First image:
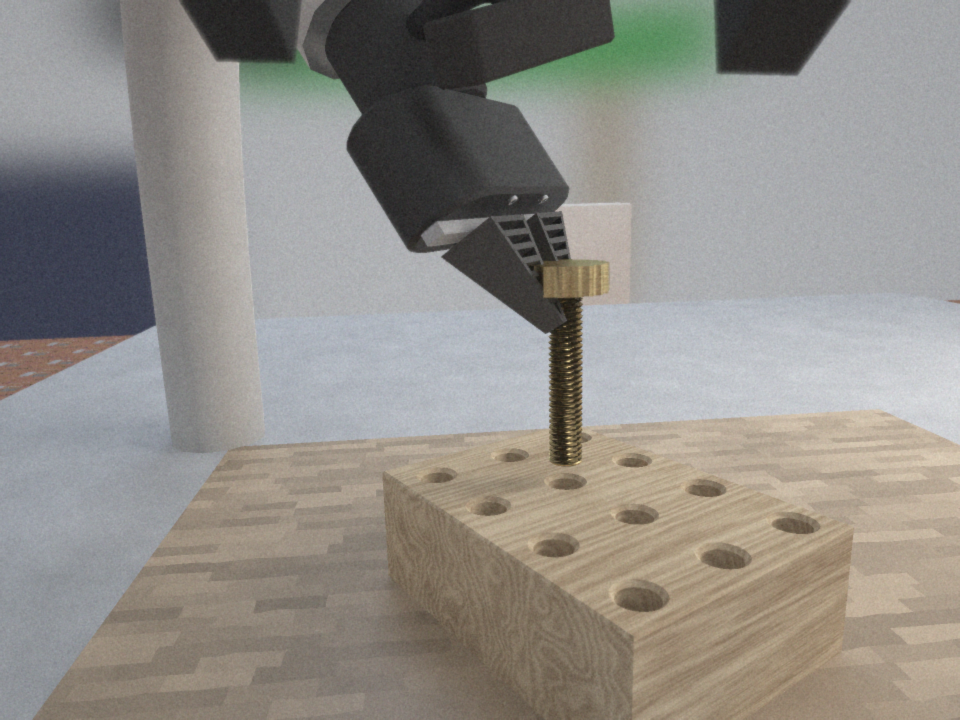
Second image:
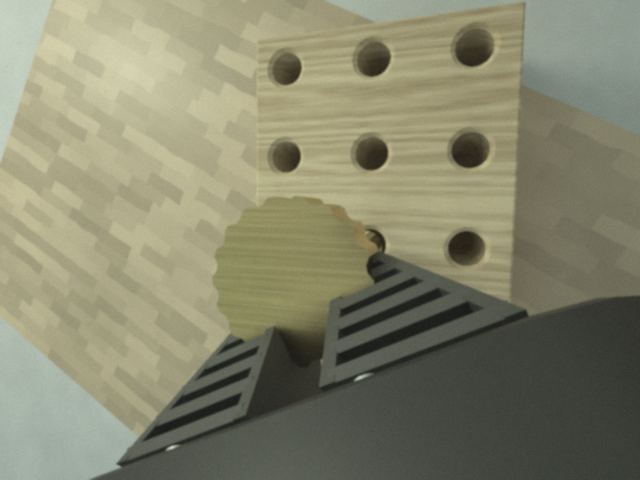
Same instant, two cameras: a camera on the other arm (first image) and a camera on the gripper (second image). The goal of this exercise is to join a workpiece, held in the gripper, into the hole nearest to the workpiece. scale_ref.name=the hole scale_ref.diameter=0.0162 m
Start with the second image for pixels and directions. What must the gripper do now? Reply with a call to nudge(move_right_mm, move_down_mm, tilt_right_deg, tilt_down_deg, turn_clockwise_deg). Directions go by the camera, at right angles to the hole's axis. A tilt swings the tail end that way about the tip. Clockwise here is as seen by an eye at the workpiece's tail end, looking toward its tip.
nudge(0.1, 0.0, 0, 0, 0)
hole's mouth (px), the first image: (565, 481)
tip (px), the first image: (565, 460)
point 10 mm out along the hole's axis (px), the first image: (565, 461)
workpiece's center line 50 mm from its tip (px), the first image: (565, 357)
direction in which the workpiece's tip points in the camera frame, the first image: [0.03, 0.97, 0.22]
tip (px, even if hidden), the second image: (365, 247)
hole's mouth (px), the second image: (368, 245)
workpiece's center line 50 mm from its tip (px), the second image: (337, 259)
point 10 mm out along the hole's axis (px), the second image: (365, 247)
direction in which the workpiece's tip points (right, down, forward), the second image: [0.30, -0.07, 0.95]
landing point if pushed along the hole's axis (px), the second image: (368, 245)
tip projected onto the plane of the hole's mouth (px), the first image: (565, 481)
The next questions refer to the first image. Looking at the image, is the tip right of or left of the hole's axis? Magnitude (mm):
right, 0.1 mm
